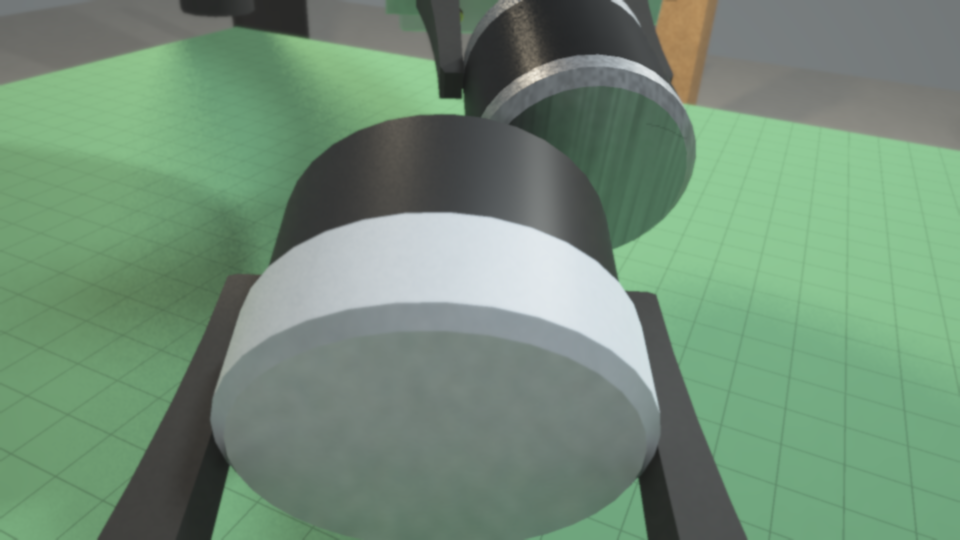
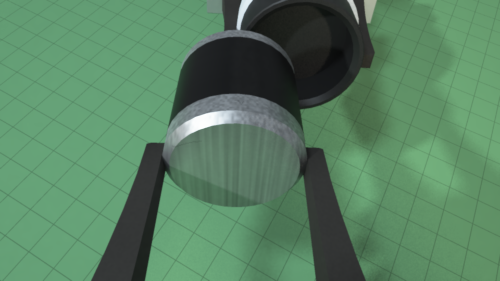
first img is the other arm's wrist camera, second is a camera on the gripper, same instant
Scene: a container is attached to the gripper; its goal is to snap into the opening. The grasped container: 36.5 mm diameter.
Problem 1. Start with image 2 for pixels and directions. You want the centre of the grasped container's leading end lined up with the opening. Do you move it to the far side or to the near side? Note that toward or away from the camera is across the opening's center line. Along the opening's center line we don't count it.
Far side
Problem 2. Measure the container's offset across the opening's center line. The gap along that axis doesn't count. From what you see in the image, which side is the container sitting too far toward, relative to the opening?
The left
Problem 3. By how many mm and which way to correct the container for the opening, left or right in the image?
21 mm right
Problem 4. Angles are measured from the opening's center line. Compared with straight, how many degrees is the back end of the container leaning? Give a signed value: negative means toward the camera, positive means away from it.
+4°
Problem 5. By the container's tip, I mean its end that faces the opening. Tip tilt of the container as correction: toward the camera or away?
As correction, the tip should be tilted 4° away from the camera.
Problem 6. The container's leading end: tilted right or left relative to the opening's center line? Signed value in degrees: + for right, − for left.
-2
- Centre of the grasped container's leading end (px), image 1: x=584, y=179
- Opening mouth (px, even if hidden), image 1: x=446, y=249
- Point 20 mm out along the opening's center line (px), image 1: x=450, y=164
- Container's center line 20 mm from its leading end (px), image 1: x=566, y=115
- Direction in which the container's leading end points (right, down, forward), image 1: [0.05, 0.67, -0.74]
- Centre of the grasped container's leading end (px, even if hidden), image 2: x=237, y=78
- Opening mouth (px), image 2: x=299, y=60
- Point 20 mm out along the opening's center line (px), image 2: x=303, y=92
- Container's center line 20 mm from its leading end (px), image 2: x=236, y=119
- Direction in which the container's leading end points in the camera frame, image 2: [0.00, -0.72, 0.70]
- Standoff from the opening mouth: 16 mm
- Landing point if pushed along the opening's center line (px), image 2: x=240, y=53
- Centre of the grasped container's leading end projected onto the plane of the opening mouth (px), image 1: x=596, y=250
